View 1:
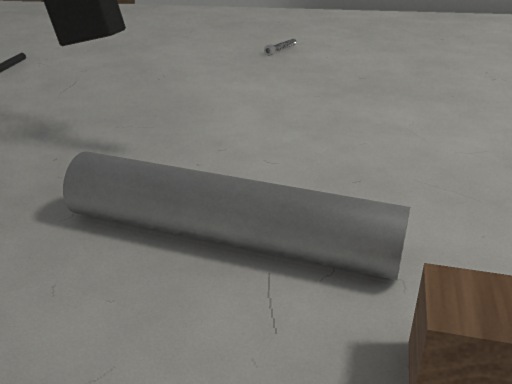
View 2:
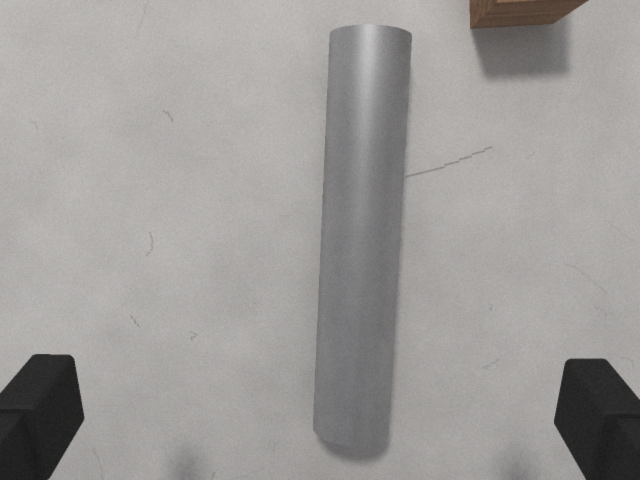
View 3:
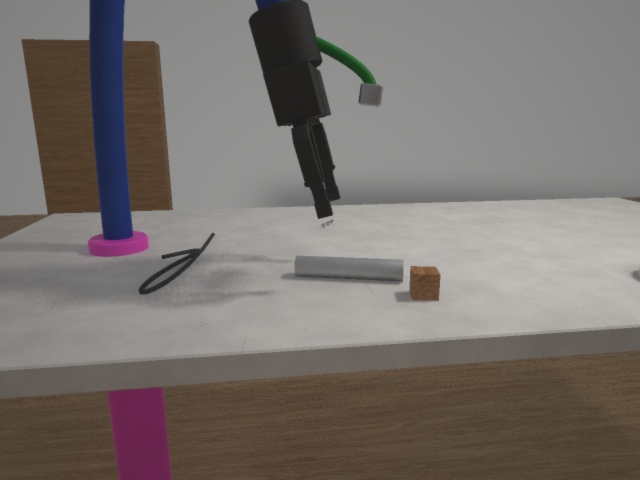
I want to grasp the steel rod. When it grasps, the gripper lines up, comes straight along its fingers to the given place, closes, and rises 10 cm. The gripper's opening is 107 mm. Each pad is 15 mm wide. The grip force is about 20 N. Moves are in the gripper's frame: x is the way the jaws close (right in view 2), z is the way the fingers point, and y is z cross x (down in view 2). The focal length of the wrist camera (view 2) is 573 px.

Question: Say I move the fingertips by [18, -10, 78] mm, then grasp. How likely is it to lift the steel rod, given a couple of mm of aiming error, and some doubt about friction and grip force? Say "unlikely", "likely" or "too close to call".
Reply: too close to call

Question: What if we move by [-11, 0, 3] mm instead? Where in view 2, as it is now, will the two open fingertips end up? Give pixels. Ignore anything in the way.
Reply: [38, 381] and [507, 384]

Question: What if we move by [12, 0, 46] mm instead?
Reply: [179, 295] and [538, 298]

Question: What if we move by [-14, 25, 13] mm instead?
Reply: [60, 437] and [471, 440]

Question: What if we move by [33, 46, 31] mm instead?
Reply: [250, 452] and [603, 455]

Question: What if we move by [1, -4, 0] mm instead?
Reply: [83, 374] and [566, 378]

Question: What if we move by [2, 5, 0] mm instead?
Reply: [90, 405] and [562, 409]
